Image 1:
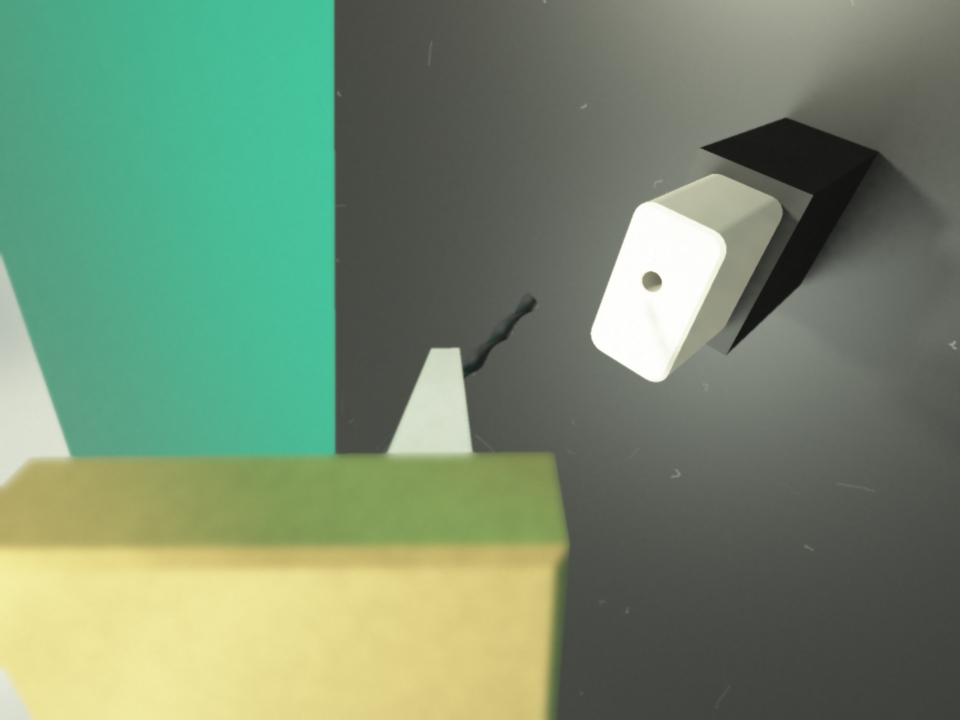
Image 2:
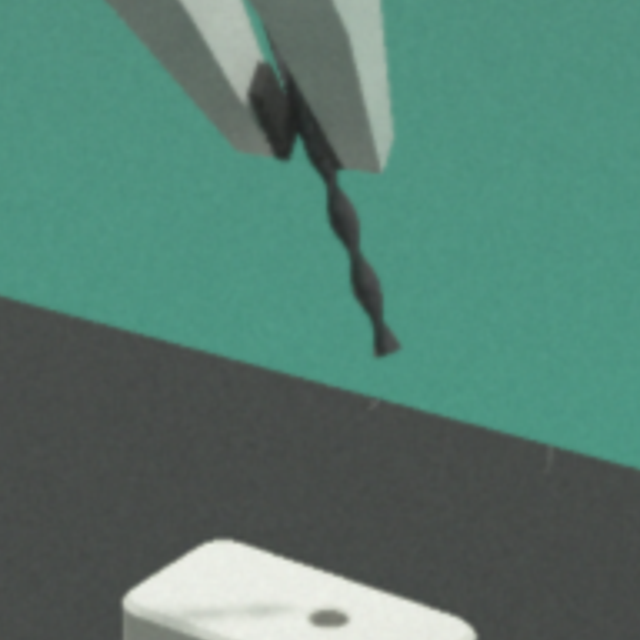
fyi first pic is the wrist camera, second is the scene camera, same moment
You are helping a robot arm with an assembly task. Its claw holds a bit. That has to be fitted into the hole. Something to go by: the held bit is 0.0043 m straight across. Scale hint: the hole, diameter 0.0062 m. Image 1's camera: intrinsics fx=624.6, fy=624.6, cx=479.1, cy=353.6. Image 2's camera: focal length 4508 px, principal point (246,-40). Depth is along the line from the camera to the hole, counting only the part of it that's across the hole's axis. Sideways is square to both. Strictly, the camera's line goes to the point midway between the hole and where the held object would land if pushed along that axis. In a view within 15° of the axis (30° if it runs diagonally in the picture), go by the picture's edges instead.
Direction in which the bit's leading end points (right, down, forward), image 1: [0.61, -0.65, 0.46]
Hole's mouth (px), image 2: (328,617)
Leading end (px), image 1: (532,299)
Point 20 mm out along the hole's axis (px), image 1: (614,305)
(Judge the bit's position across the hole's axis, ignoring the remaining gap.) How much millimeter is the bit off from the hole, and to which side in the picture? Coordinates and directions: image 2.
7.9 mm to the right
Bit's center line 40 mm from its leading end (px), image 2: (303,99)
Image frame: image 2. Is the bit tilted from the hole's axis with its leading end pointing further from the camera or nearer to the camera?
Nearer
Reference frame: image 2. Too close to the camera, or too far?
Too far.
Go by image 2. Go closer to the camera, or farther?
Closer.
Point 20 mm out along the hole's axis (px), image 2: (330,493)
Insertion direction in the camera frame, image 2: [-0.01, 0.94, 0.34]
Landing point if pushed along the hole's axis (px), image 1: (611,258)
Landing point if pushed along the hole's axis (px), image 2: (382,583)
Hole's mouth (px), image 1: (651,282)
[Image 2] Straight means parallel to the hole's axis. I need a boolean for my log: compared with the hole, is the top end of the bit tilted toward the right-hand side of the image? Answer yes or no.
no
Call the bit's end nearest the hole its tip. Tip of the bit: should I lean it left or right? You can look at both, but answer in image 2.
Left.
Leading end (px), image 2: (388,353)
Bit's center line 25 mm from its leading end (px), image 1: (469,367)
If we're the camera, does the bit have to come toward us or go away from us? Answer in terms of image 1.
toward us
